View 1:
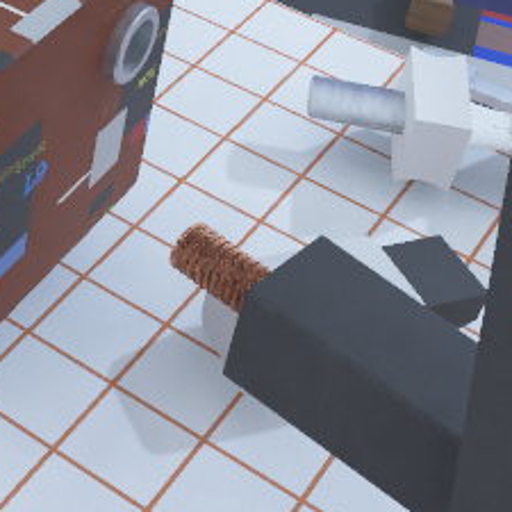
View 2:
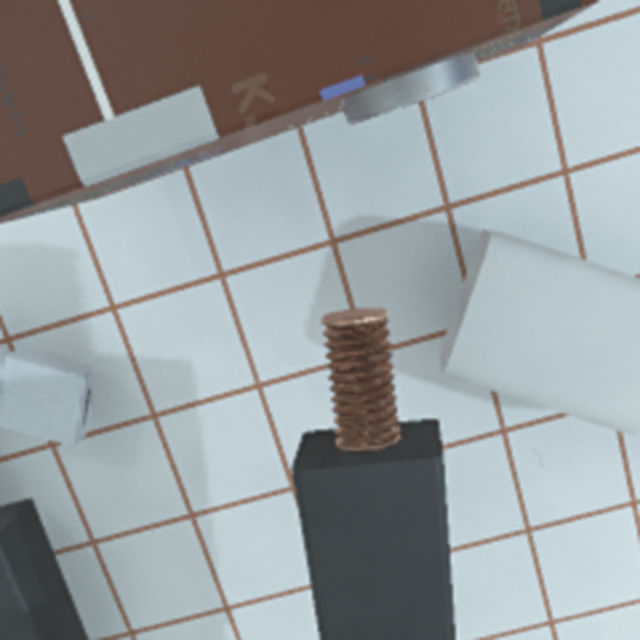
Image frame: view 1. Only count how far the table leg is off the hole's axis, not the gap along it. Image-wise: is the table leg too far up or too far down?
Too far down

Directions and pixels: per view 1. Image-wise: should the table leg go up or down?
Up

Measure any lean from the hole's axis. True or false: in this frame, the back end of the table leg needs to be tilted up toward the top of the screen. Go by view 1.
True

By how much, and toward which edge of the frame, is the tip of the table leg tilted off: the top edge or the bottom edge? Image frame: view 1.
7° toward the top edge

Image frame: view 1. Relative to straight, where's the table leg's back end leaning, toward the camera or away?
It's leaning toward the camera.
